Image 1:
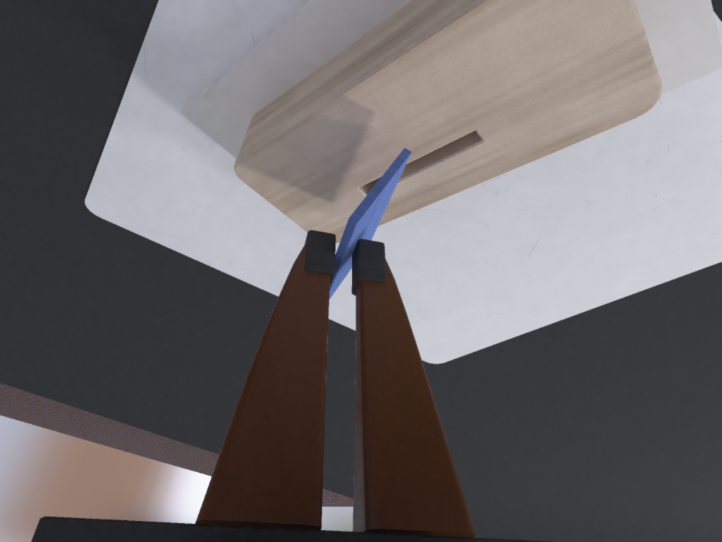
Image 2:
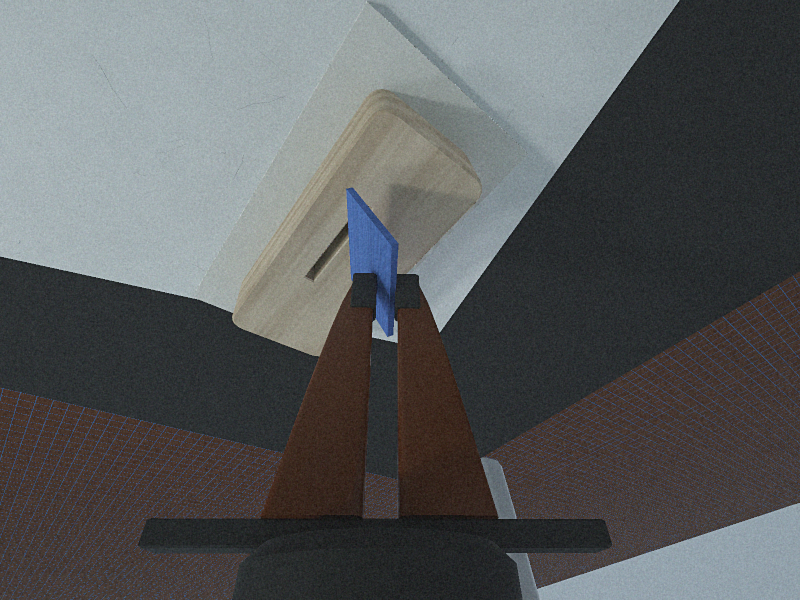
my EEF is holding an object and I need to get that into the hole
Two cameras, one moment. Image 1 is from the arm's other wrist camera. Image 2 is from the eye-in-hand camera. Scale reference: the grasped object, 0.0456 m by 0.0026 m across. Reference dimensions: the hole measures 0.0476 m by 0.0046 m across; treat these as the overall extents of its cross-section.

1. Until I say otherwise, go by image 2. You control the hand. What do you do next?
Swing the object's tail end 22° left, pivoting on its leading end. Turn it 37° clockwise, as seen from its tail end. Move the object 6.4 mm left and 10.2 mm to the far side. Then guide it straight in.
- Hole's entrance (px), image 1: [416, 166]
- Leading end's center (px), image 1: [386, 198]
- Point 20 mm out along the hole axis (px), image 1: [412, 210]
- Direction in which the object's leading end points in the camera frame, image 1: [0.45, -0.65, 0.61]
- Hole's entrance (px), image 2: [336, 245]
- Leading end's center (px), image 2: [351, 237]
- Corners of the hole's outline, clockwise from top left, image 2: [363, 203], [372, 208], [313, 281], [305, 277]
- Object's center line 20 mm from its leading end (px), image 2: [371, 266]
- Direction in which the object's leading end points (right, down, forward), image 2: [-0.46, -0.65, 0.60]
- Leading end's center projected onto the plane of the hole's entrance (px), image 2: [351, 225]
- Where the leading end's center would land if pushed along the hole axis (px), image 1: [388, 180]
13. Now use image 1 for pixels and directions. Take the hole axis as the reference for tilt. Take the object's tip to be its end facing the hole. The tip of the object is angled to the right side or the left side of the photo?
It is angled to the right side.
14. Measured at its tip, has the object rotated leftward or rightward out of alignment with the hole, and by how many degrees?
Rightward, 20°
